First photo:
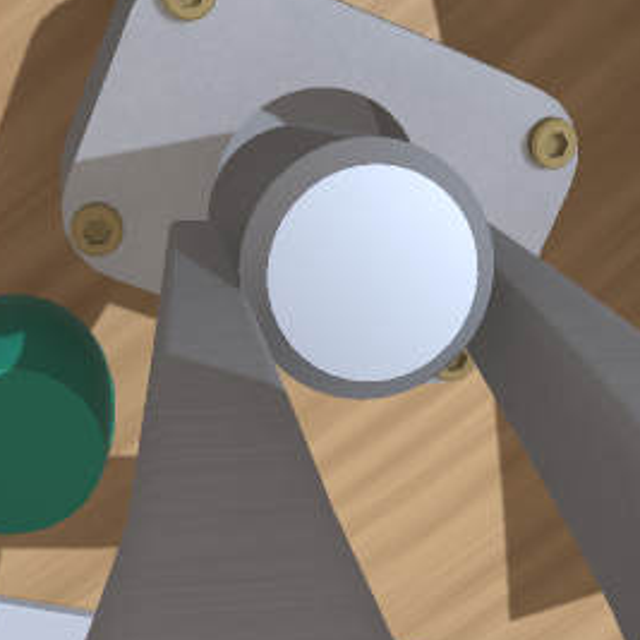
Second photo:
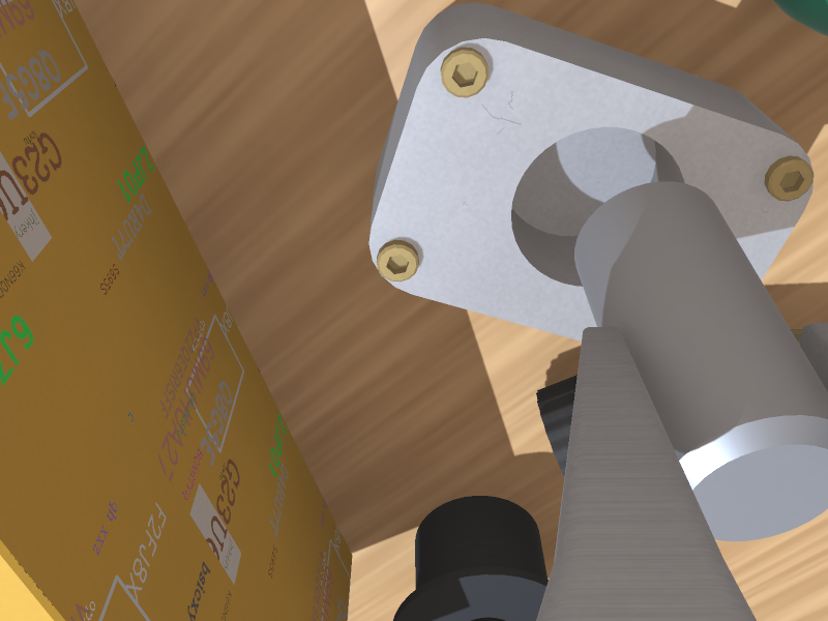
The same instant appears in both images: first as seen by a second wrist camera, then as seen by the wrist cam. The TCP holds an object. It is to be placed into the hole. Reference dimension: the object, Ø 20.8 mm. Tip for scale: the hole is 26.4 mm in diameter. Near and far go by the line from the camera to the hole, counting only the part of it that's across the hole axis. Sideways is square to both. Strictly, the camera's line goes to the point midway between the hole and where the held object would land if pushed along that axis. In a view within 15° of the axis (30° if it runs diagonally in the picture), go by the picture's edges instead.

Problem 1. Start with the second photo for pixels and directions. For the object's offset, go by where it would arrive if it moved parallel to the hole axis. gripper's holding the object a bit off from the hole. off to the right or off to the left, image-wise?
to the right
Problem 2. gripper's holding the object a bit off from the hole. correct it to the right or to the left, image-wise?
to the left
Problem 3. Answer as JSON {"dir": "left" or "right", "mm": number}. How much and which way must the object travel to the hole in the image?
{"dir": "left", "mm": 4.3}
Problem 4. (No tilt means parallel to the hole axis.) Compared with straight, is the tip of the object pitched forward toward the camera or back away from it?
The tip is pitched forward toward the camera.
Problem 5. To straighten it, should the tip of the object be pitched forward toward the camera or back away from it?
The tip should be pitched back away from the camera.
